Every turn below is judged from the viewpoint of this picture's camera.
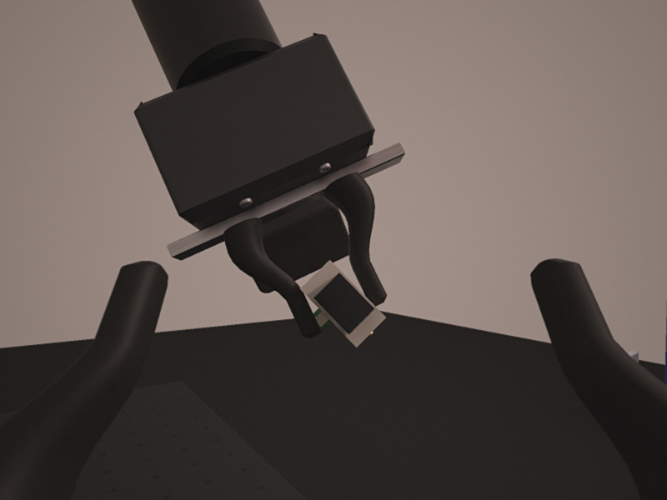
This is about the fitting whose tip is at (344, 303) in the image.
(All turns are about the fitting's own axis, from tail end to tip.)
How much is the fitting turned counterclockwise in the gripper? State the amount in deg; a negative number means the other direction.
19

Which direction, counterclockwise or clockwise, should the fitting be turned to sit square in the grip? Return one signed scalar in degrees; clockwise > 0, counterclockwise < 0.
19
